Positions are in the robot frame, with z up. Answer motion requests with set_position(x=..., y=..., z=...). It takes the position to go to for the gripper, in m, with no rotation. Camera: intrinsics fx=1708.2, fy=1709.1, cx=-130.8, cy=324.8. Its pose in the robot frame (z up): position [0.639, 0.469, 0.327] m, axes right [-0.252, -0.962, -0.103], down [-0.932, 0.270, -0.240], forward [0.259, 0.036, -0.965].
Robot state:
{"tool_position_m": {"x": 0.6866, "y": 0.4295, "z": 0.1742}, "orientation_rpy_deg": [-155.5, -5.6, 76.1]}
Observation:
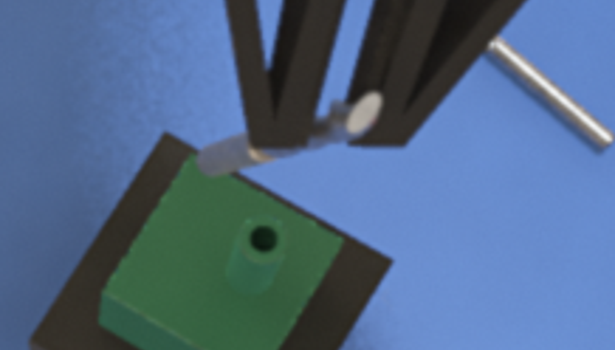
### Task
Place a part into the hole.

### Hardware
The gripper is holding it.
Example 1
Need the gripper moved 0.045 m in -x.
set_position(x=0.6416, y=0.4295, z=0.1742)
